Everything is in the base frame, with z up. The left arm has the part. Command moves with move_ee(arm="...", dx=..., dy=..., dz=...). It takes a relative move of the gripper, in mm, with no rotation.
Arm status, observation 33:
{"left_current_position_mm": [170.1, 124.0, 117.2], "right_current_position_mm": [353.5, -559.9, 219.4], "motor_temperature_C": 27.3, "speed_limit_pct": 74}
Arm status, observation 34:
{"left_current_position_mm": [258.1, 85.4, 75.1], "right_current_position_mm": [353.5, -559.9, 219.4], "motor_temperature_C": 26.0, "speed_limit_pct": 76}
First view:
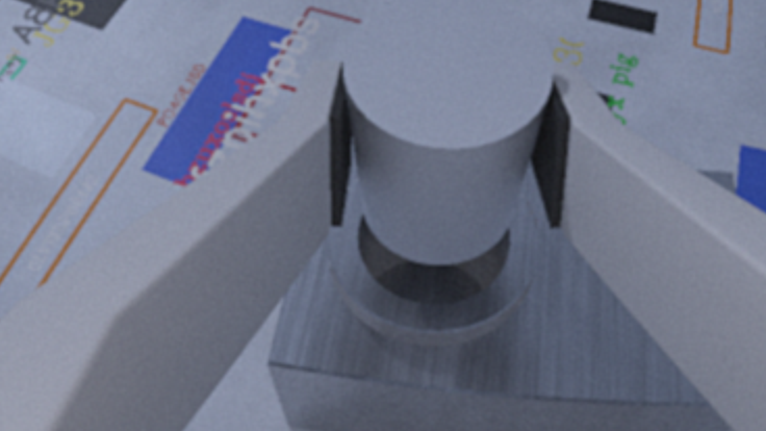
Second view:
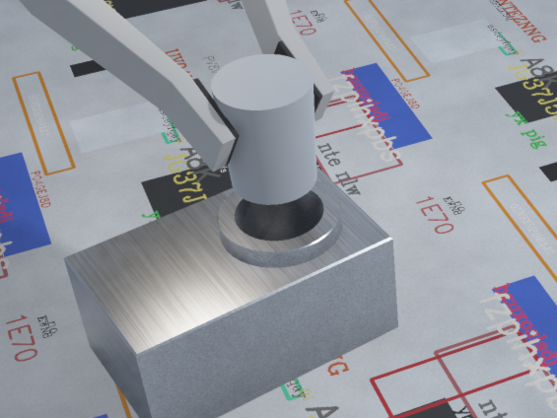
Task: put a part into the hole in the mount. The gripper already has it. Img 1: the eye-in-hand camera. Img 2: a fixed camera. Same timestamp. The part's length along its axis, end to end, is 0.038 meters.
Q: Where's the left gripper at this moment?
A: [258.1, 85.4, 75.1]
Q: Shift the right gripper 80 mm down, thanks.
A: move_ee(arm="right", dx=0.0, dy=0.0, dz=-80.0)
